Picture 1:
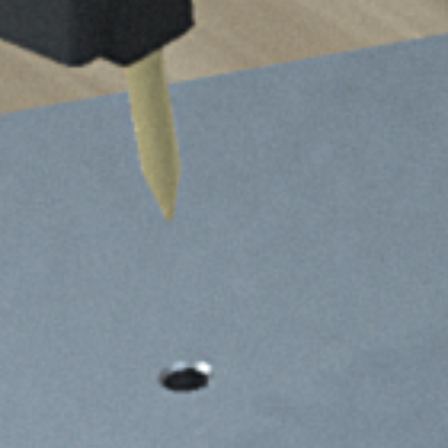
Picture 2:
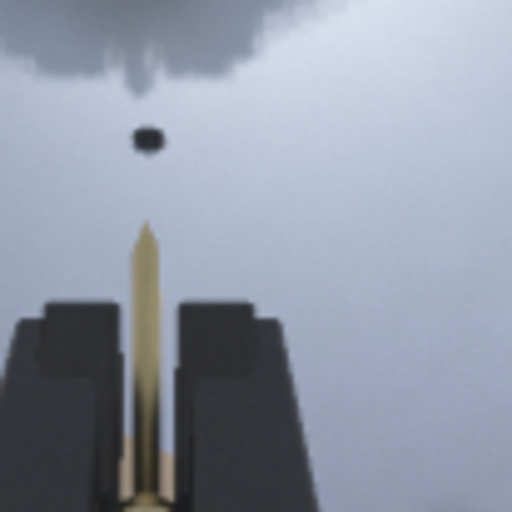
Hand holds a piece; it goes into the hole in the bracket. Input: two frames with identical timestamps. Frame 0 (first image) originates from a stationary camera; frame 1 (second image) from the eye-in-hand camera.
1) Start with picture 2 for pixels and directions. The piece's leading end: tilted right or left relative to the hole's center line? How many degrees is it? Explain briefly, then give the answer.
Leading end at (146, 223)
20 mm back along its center line: (146, 411)
If it were straight, that would be at (142, 403)
The difference has a component of 4.3 px right
At about 13.38 px/mm, that's 4.3 / 13.38 = 0.3 mm
Its back end leans asin(0.3 / 20) = 1° that way, so its leading end points left
=> left, 1°

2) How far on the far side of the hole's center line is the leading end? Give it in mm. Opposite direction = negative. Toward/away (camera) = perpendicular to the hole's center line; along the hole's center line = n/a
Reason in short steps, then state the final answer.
Picture 2: leading end at (146, 223), hole at (147, 141)
Picture 1: leading end at (170, 219), hole at (186, 376)
Let g be the gap along the axis, d the offset away from picture 2's camera, and s the offset to the right in picture 2
s ≈ 0.0 mm
In picture 2 it looks 6.7 mm out along the axis: 0.64 g + 0.77 d = 6.7
In picture 1 it looks 0.1 mm across the axis (right is positive): -0.67 d - 0.74 s = 0.1
Solving: g = 10.6 mm, d = -0.1 mm
=> -0.1

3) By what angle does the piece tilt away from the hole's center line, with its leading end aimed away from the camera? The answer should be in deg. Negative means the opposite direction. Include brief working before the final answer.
Leading end at (146, 223)
20 mm back along its center line: (146, 411)
If it were straight, that would be at (142, 403)
The difference has a component of 8.3 px away from the camera
At about 8.97 px/mm, that's 8.3 / 8.97 = 0.9 mm
Its back end leans asin(0.9 / 20) = 3° that way, so its leading end points toward the camera
=> -3
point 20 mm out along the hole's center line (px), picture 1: (152, 74)
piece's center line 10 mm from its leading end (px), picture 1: (144, 64)
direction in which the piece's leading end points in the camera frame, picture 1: [0.04, 0.81, 0.59]
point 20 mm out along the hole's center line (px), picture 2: (144, 304)
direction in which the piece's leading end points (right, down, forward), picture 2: [-0.02, -0.76, 0.65]
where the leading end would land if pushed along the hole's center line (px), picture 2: (147, 140)
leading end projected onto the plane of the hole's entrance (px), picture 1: (187, 377)
